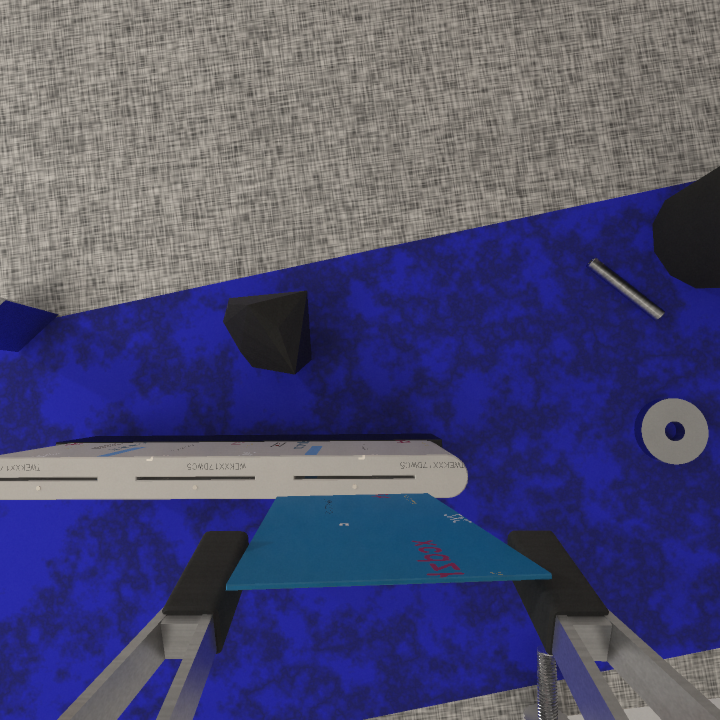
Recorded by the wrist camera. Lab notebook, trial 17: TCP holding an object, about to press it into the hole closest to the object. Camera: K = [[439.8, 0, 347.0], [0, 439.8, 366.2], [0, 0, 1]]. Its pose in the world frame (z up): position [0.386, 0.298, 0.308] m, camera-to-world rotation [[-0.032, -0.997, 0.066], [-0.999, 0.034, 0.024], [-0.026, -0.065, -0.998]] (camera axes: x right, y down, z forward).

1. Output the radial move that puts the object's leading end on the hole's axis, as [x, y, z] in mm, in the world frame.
[-1.2, 0.0, 0.0]

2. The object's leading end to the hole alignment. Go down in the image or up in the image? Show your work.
Tip at x=353, y=496, hole at x=354, y=477
Gap along the axis ≈ 42.0 mm
Pushed straight in, it lands at x=354, y=474
Its miss has a component of 2.7 px up in the image
Scale that way ≈ 2.24 px/mm
Offset = 2.7 / 2.24 = 1.2 mm
Answer: Down

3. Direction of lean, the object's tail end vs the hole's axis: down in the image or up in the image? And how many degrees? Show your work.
Tip at x=353, y=496
50 mm back along its center line: x=368, y=529
If it were straight, that would be at x=350, y=542
The difference has a component of 12.9 px up in the image
At about 4.19 px/mm, that's 12.9 / 4.19 = 3.1 mm
Its tail end leans asin(3.1 / 50) = 4° that way, so its tip points down in the image
Answer: 4° up

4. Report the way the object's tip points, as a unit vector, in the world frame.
[-0.06, 0.09, -0.99]

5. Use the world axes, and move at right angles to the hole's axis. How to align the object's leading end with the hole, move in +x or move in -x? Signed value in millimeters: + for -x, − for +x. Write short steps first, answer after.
Move right ≈ 0.1 mm, along [-0.03, -1.00, 0.00]
Move down in the image ≈ 1.2 mm, along [-1.00, 0.03, 0.00]
x: 0.1 × -0.03 + 1.2 × -1.0 = -1.2 mm
Answer: 1.2
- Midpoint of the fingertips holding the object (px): x=377, y=549
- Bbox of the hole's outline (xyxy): [296, 475, 412, 479]
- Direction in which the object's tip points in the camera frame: [-0.06, 0.13, 0.99]
